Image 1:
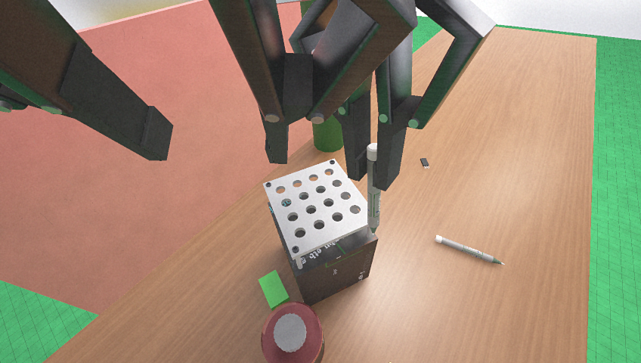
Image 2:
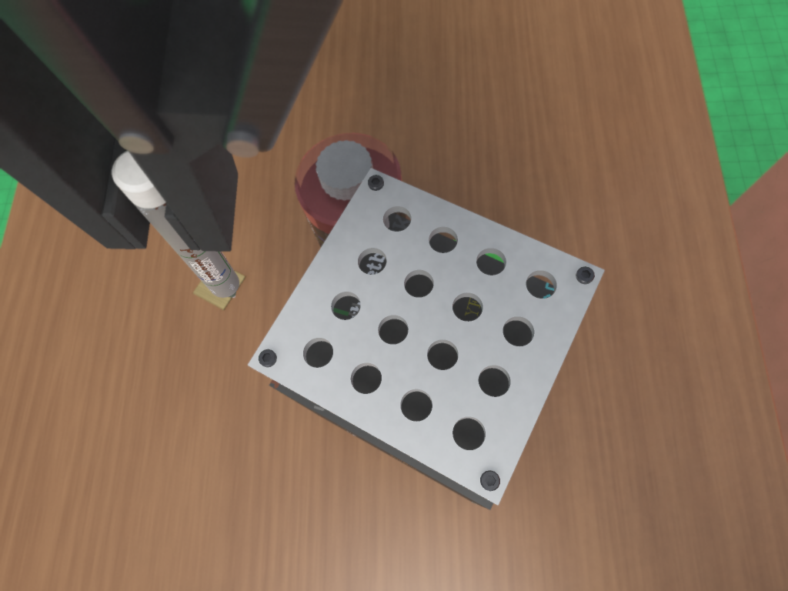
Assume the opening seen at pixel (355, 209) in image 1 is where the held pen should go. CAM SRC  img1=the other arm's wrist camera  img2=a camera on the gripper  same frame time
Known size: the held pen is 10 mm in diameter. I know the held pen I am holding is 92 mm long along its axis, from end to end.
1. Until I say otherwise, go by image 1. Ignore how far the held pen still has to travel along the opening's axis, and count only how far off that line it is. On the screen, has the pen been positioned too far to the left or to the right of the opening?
It has been positioned too far to the right.
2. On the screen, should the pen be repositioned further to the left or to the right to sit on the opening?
It should be repositioned further to the left.
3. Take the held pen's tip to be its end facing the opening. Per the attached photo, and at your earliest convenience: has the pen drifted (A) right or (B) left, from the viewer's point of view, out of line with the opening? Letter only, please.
A
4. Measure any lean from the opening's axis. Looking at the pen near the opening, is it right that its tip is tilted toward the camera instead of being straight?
Yes
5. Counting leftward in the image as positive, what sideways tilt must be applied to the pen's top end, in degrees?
-6°
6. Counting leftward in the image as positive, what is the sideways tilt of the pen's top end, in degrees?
6°
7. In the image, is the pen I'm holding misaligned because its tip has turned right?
Yes
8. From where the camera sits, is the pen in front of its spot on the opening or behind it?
in front
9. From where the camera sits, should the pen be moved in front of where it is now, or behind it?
behind
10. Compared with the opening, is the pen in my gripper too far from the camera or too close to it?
It's too close to the camera.
